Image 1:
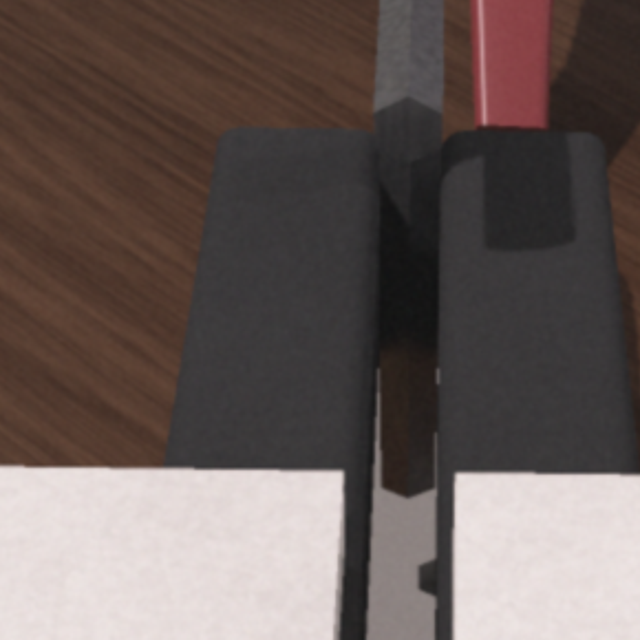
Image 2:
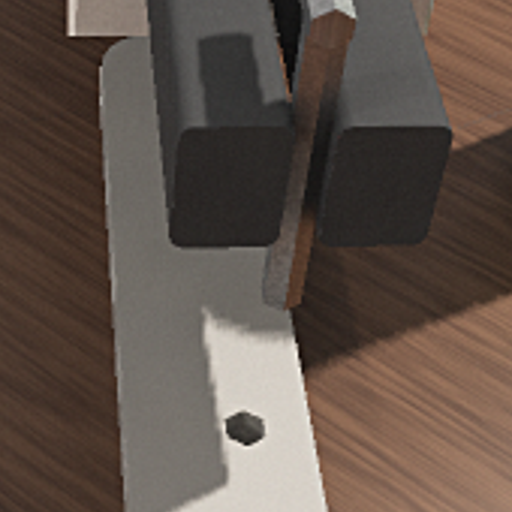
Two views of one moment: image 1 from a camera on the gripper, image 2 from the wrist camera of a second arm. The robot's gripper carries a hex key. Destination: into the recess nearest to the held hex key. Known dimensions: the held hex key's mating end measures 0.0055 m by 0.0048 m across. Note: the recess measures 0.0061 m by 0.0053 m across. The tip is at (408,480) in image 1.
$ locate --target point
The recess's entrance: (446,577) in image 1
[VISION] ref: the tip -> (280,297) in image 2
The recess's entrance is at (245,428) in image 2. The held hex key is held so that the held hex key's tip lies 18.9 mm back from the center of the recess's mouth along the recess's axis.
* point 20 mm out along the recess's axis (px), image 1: (446,421)
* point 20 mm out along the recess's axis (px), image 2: (261,328)
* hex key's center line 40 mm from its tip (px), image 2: (320,61)
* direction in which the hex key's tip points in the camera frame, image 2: [-0.04, 0.73, 0.68]
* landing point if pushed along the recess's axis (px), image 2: (264,391)
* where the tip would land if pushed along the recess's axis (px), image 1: (409,628)

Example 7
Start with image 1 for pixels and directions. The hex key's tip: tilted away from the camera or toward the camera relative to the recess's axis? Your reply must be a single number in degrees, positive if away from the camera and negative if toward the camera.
-3

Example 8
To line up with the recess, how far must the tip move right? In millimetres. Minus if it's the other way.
3

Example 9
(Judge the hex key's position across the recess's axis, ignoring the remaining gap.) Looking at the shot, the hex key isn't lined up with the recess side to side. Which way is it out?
Left

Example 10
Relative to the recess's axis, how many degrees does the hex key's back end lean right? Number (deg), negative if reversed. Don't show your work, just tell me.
1

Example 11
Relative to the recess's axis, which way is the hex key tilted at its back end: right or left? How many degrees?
right, 1°

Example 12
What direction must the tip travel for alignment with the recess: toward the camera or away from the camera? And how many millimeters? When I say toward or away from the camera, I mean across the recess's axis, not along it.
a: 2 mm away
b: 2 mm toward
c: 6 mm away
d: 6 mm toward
c

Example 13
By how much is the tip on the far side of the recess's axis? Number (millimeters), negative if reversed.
-6

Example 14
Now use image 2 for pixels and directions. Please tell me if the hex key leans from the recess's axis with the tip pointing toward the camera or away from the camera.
away
